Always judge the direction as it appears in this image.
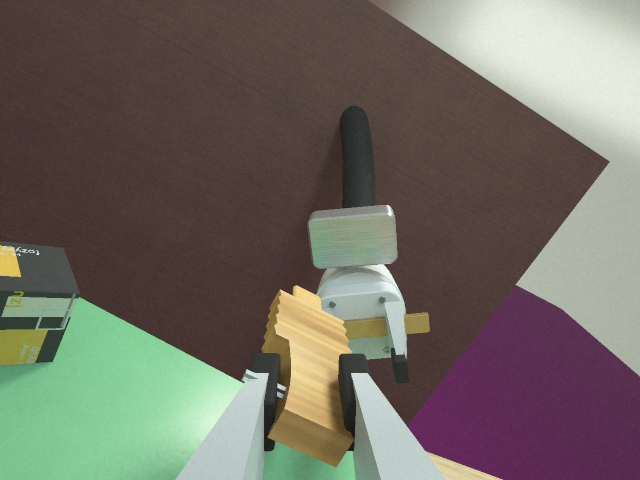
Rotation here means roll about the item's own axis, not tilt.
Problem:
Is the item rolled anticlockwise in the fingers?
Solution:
no
